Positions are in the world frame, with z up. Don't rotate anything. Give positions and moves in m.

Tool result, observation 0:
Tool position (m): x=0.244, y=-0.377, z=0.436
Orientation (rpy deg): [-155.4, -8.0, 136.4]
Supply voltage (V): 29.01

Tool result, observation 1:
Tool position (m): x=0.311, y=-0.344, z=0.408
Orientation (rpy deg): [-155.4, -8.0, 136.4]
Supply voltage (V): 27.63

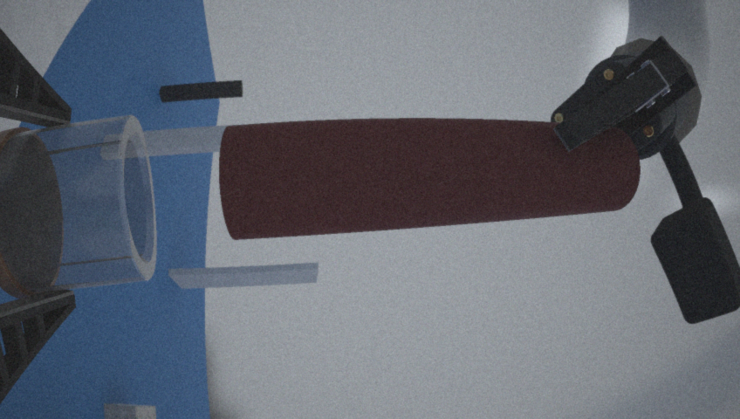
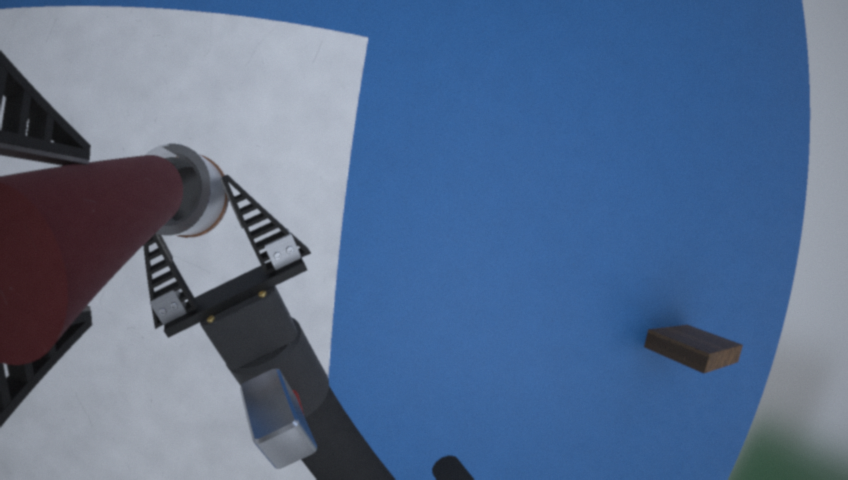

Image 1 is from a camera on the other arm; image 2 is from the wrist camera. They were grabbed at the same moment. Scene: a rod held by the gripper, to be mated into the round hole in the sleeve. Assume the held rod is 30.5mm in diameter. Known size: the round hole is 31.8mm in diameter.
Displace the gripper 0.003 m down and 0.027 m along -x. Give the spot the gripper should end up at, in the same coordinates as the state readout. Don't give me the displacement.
x=0.284, y=-0.344, z=0.405
